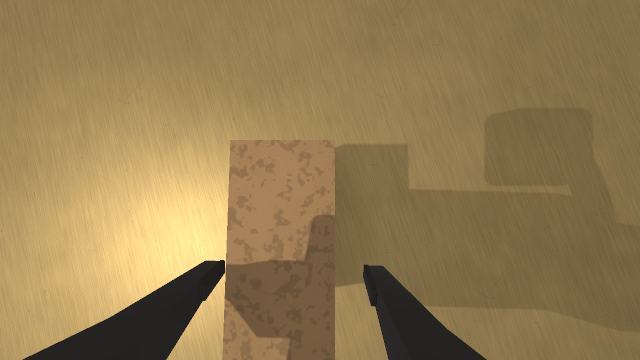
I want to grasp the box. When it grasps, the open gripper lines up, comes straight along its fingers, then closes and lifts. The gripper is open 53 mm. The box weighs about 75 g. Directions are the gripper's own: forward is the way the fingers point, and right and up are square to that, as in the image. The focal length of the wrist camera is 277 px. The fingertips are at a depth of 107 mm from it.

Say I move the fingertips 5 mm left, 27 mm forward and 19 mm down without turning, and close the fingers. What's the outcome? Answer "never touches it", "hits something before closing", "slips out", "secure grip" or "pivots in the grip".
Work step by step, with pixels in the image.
Open fingertips: (235, 275) and (343, 278)
Their height above the table: 57 mm
Way in: clear.
The fingers overlap it by 37 mm from their tips.
Width at the pads: 39 mm
Once gripped, the pads press on it head-on.
Weight: about 75 g
Center of mass: (293, 234)
The pads can hold that.
Answer: secure grip
